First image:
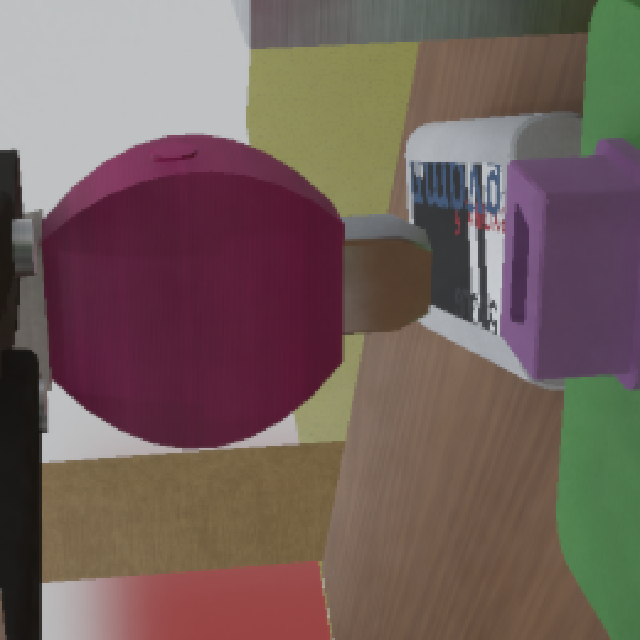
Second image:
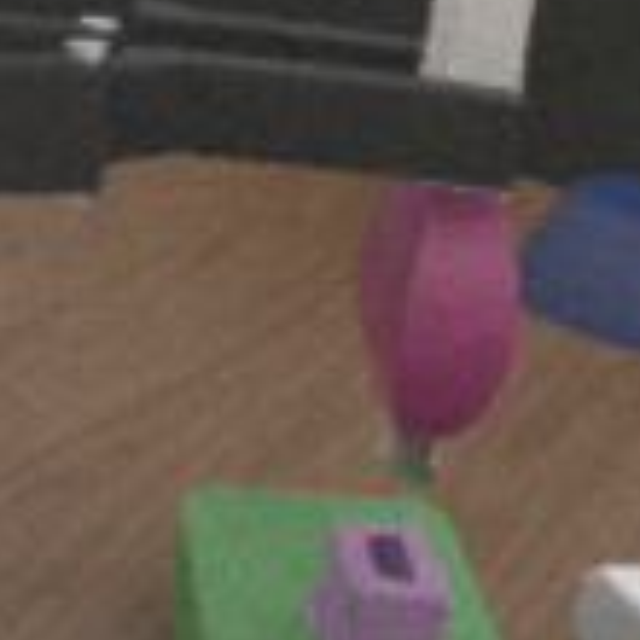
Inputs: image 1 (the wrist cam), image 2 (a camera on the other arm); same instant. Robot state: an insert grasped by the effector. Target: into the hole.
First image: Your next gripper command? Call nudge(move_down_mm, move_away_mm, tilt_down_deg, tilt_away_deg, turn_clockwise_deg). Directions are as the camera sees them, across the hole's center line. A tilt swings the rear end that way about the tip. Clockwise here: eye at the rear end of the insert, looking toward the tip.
nudge(-0.1, 0.1, 0, 0, 0)
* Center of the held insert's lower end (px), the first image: (427, 276)
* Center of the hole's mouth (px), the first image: (519, 269)
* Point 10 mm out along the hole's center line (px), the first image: (440, 274)
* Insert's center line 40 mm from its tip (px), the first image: (99, 296)
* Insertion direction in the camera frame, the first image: [0.99, -0.06, 0.09]
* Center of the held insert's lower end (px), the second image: (400, 483)
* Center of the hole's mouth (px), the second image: (389, 557)
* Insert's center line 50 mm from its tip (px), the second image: (458, 143)
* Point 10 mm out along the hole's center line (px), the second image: (400, 494)
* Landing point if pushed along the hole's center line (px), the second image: (388, 556)
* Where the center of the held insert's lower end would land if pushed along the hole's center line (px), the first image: (520, 270)
